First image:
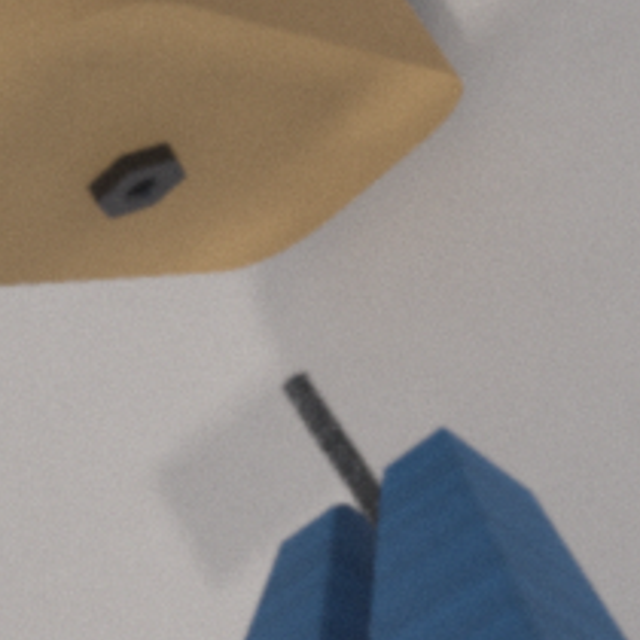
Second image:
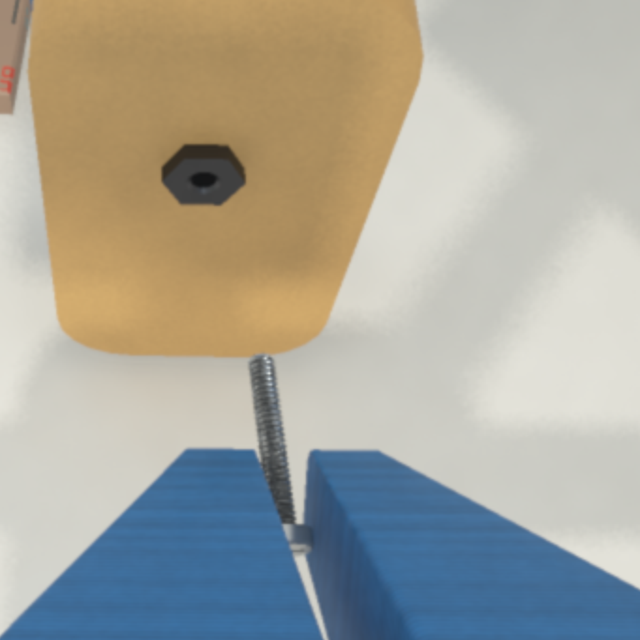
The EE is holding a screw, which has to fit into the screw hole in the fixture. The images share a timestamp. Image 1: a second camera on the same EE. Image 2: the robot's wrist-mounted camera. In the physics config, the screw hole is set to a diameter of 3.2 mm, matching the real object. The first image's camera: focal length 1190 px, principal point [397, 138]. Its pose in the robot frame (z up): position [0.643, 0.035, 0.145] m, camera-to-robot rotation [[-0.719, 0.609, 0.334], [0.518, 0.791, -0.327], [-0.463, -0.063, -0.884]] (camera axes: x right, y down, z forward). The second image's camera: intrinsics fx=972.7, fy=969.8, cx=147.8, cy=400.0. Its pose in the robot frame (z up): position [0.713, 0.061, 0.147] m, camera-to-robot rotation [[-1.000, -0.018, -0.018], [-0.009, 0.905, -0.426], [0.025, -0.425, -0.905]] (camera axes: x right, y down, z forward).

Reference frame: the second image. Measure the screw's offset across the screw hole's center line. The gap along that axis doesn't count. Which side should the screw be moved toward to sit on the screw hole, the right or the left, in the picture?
left
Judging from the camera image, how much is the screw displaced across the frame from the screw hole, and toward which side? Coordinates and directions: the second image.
5.9 mm toward the right
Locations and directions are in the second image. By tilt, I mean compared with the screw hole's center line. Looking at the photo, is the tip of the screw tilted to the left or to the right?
To the left.
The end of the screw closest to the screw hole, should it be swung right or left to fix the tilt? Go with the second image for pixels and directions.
It should be swung right.
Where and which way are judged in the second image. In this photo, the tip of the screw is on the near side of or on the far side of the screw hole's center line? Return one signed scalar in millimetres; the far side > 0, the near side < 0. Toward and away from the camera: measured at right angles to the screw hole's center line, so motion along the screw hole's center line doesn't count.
-1.7
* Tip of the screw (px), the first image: [292, 378]
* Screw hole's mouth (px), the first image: [143, 190]
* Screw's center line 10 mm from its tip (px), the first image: [354, 472]
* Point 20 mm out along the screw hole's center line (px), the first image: [237, 359]
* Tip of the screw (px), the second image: [260, 358]
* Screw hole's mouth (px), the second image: [203, 182]
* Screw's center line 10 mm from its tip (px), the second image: [271, 443]
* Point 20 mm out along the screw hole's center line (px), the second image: [206, 325]
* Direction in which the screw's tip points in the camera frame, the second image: [-0.07, -0.90, 0.42]
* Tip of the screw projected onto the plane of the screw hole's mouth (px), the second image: [252, 171]
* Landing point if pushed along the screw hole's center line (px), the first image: [164, 154]
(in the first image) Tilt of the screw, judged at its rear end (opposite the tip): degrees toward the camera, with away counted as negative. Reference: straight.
2°
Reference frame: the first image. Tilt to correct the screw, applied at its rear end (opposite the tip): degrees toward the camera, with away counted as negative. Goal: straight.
-2°
